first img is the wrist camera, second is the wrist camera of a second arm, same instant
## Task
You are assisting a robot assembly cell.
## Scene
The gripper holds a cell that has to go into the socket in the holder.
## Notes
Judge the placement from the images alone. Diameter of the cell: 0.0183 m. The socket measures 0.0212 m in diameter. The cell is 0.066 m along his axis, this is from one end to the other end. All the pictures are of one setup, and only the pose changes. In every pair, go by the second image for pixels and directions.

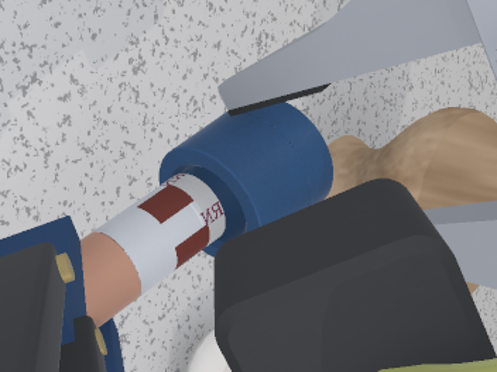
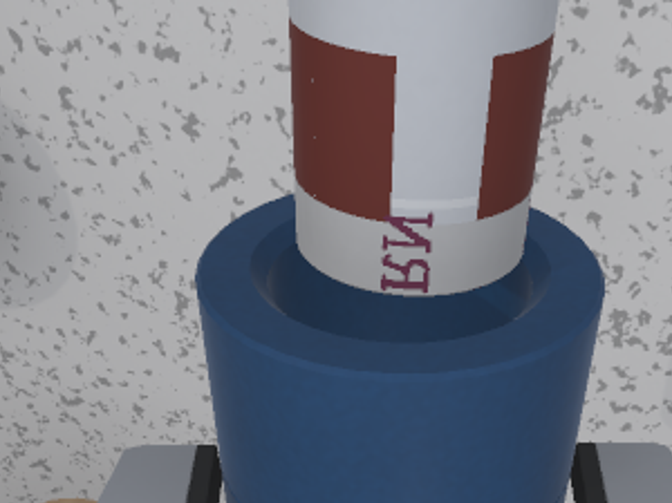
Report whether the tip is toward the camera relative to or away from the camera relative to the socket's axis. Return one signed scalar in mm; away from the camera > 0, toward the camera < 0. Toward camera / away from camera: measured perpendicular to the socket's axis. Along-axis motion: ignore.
3
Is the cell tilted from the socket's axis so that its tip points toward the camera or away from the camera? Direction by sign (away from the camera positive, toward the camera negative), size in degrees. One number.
0
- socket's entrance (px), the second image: (400, 262)

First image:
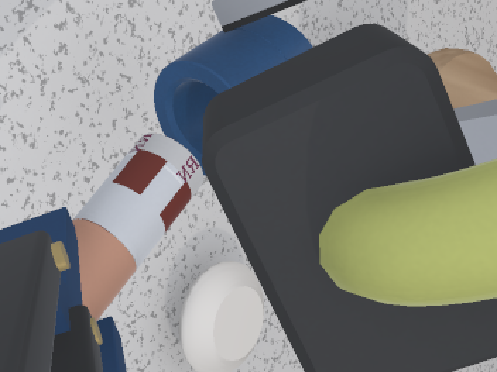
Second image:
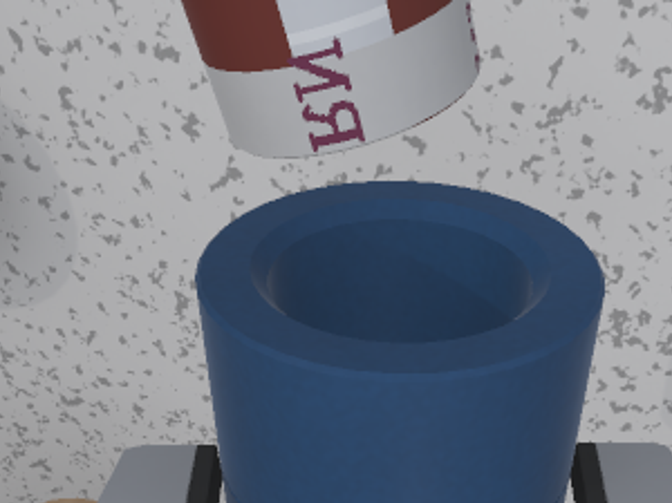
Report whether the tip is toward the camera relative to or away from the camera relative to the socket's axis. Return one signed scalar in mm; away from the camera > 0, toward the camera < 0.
1
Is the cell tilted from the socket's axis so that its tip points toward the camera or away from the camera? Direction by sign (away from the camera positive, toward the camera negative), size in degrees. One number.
1
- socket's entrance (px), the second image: (400, 262)
